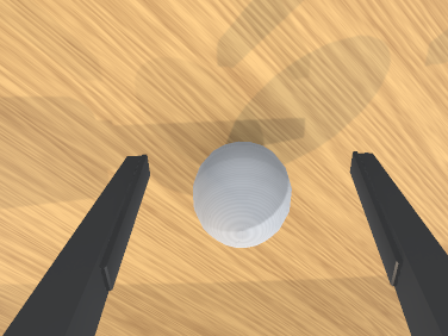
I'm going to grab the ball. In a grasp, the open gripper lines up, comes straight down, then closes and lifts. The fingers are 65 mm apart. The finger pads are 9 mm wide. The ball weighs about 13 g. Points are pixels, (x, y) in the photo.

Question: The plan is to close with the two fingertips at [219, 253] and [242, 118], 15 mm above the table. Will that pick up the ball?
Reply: Yes.
